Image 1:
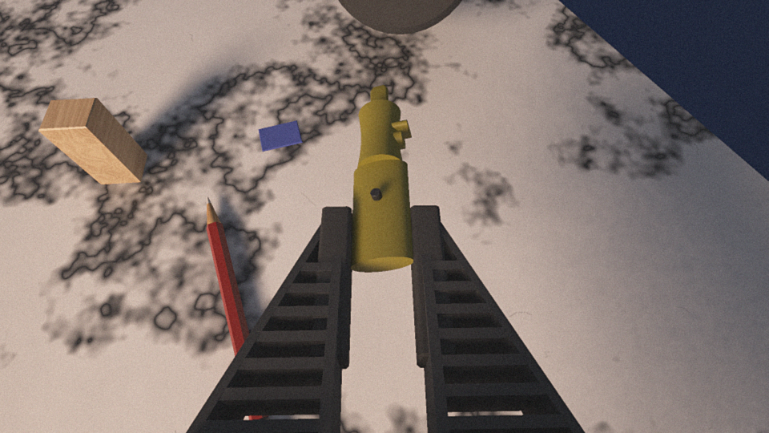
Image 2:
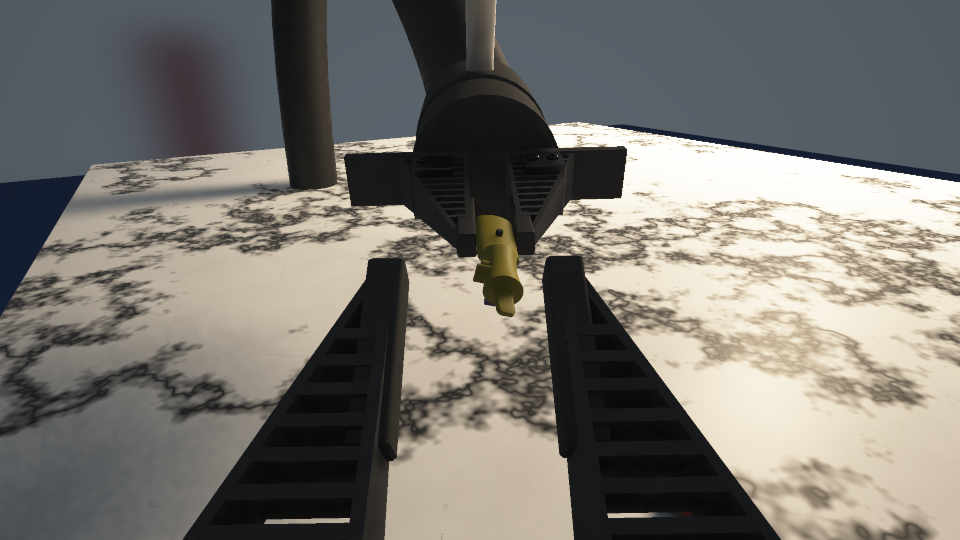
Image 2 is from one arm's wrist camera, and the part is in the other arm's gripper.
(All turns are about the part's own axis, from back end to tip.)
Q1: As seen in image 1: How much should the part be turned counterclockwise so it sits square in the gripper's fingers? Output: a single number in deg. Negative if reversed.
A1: -14.9
